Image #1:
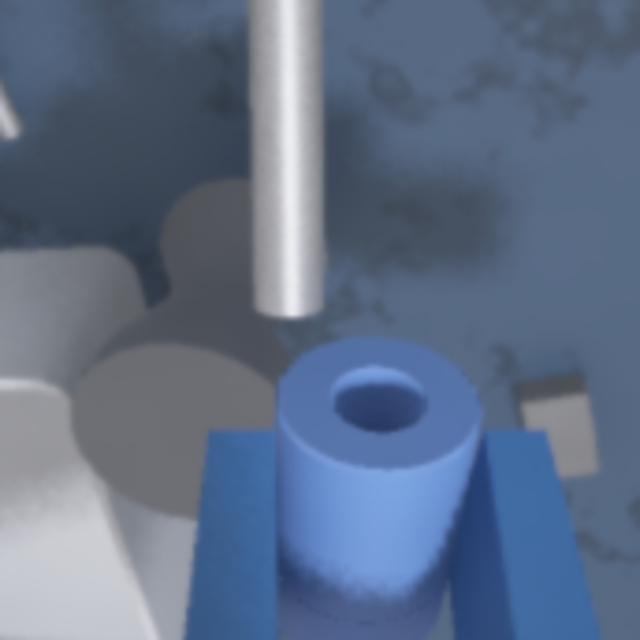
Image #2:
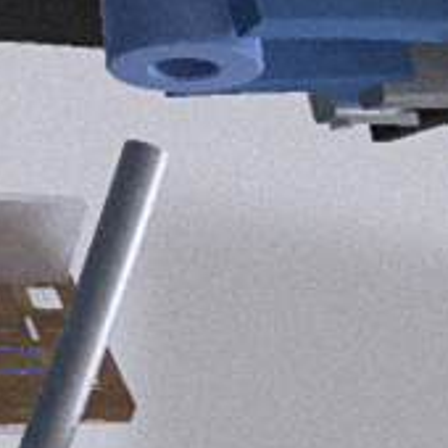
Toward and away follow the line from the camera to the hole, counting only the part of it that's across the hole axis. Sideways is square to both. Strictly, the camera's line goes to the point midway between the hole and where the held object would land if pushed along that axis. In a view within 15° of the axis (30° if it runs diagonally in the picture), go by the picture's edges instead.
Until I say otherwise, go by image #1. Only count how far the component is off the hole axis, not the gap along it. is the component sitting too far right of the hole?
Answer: no

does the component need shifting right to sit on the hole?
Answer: yes

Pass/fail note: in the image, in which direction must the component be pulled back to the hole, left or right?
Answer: Right

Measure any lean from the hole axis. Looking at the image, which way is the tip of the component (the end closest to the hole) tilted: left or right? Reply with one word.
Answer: right

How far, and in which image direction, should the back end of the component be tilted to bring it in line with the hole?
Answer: 4° to the right

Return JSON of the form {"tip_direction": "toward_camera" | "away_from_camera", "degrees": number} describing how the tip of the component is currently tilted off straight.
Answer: {"tip_direction": "toward_camera", "degrees": 19}

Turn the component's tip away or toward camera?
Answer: away

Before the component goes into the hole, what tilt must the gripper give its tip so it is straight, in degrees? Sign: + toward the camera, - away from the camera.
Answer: -19°

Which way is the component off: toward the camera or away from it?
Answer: Away from the camera, 1.7 mm.
